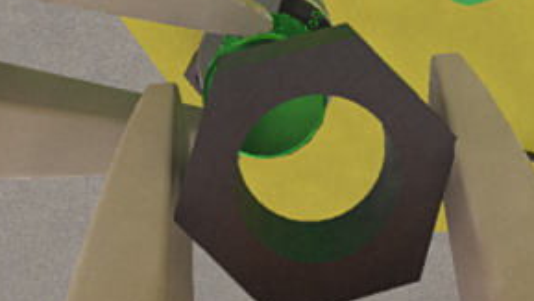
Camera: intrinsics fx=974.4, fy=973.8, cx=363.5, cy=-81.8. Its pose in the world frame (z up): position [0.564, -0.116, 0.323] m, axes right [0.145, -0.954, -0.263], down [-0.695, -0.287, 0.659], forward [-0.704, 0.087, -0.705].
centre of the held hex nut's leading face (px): (311, 147)
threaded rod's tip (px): (264, 97)
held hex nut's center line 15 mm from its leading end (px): (317, 174)
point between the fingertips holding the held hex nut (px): (307, 94)
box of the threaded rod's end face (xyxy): [205, 39, 323, 155]
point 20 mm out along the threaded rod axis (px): (260, 124)
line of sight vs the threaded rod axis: 10 deg

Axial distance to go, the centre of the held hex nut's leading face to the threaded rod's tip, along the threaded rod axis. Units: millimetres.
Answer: Unclear when looking along the axis: probably 7 to 23 mm. A side view would settle it.
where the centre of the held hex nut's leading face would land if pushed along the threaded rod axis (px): (310, 129)

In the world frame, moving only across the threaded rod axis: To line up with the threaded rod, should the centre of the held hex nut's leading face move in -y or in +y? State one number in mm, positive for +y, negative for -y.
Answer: 8.0

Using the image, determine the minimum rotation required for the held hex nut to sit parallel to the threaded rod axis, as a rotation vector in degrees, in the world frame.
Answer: [-1, 0, 1]

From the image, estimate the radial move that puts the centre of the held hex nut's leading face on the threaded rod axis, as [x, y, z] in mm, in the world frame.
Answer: [2.9, 8.0, -1.2]

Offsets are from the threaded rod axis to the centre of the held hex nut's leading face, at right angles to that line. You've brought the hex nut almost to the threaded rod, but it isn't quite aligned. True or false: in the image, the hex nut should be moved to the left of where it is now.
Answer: True

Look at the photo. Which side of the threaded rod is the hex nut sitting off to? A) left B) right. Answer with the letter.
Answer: B

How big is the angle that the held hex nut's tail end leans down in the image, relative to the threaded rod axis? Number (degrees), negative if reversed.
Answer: 0

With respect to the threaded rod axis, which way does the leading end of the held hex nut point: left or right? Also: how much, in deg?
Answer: left, 1 deg

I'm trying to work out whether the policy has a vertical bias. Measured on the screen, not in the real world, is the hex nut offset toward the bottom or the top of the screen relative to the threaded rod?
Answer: Bottom

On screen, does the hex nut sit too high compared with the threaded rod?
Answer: No
